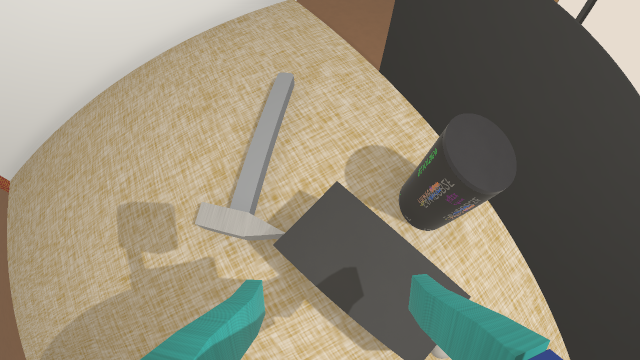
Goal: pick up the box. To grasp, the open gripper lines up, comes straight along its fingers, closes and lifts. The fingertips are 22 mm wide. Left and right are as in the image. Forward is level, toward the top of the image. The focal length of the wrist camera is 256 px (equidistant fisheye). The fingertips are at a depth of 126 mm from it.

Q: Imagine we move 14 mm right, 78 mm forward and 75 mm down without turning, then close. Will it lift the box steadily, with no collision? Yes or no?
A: No

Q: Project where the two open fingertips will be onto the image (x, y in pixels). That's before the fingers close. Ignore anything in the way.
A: (302, 203) and (390, 201)

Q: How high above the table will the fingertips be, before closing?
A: 45 mm
